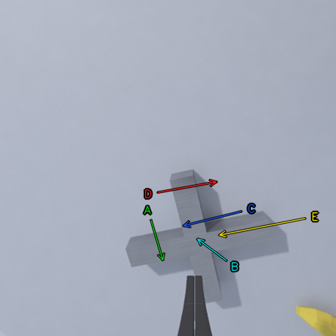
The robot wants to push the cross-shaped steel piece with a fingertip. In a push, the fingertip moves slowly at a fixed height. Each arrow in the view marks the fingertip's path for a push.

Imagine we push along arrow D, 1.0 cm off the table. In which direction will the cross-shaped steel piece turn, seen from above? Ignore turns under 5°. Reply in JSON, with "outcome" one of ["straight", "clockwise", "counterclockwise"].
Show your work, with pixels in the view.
The push goes from (157, 192) to (216, 181).
In the view, it goes mostly right.
The center of mass is at (197, 238).
The push's line passes above the center of mass.
Pushing right, above the center of mass, turns it clockwise.
Answer: {"outcome": "clockwise"}
